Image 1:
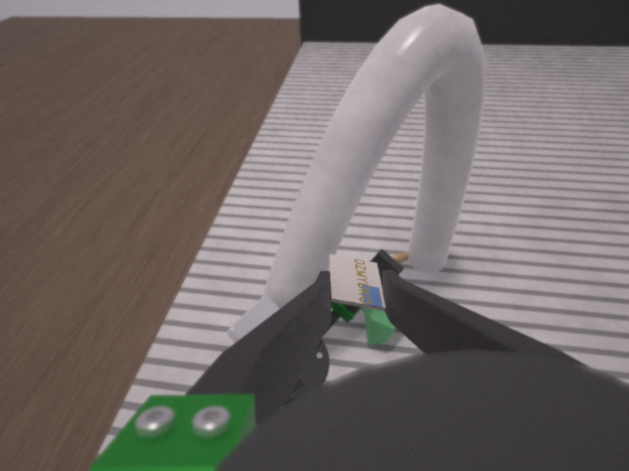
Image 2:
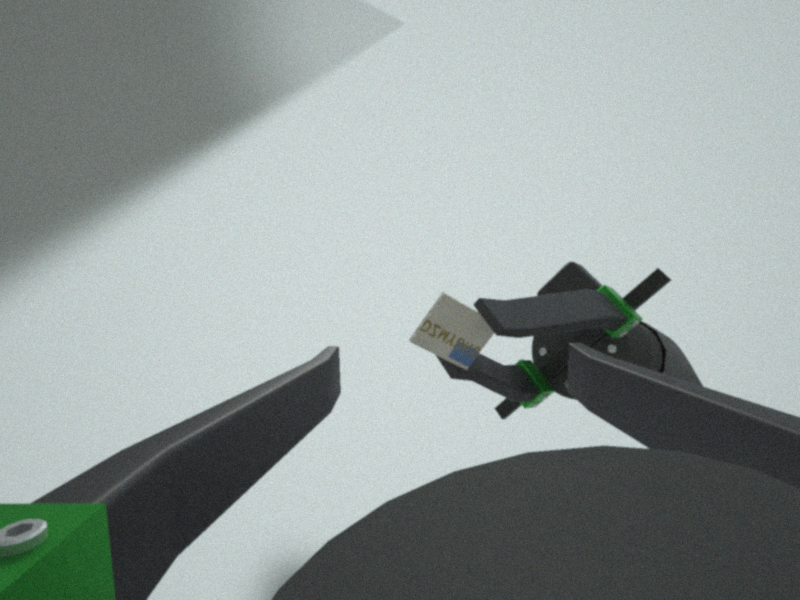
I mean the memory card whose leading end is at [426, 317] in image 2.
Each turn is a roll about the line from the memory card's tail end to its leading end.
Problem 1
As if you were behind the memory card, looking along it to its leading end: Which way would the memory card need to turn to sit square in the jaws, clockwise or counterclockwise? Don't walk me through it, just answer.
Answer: Counterclockwise
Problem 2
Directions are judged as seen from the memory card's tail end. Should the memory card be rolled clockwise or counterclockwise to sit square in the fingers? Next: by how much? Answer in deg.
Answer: 14 degrees counterclockwise
